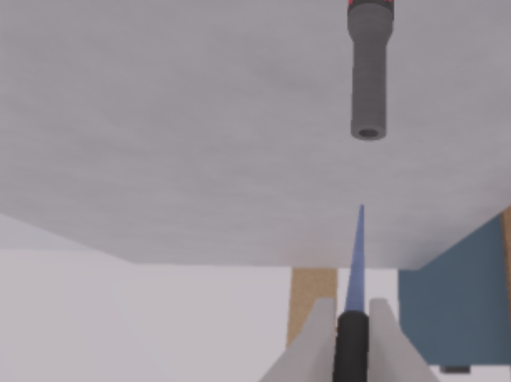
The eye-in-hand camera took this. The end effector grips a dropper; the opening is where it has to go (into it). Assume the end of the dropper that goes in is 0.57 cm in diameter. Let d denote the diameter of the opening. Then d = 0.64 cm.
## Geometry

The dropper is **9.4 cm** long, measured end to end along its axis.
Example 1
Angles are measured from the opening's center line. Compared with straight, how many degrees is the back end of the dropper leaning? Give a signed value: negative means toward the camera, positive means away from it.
-15°
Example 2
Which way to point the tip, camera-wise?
Toward the camera.
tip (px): [362, 205]
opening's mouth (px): [368, 133]
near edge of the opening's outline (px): [368, 129]
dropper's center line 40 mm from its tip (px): [352, 340]
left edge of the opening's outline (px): [359, 133]
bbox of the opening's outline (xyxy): [359, 129, 378, 137]
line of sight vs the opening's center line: 65°
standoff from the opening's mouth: 24.2 mm
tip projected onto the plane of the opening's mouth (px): [363, 134]
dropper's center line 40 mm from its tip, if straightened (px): [359, 345]
